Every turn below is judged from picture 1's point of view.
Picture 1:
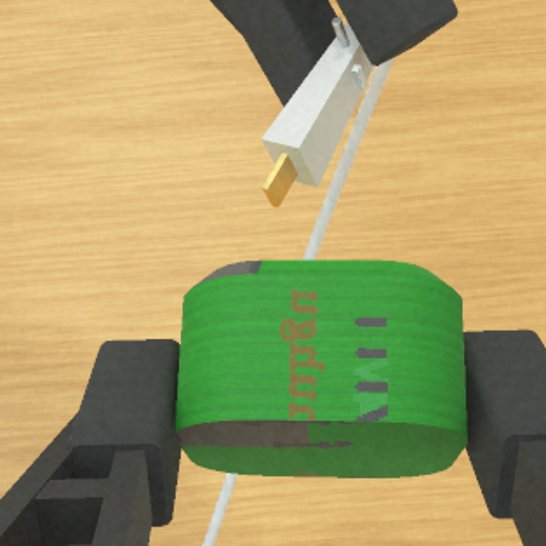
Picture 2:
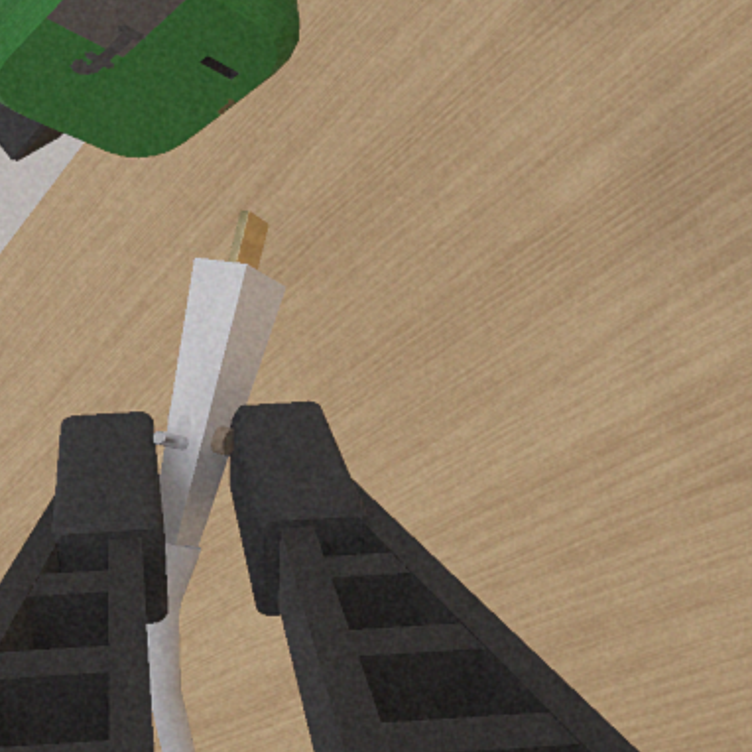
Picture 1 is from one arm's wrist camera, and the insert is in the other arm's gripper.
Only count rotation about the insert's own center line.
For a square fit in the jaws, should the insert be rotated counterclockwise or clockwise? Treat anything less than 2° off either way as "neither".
Counterclockwise
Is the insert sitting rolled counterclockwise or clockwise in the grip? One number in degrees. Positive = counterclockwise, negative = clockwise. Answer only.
-35
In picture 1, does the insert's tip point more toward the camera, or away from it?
Toward
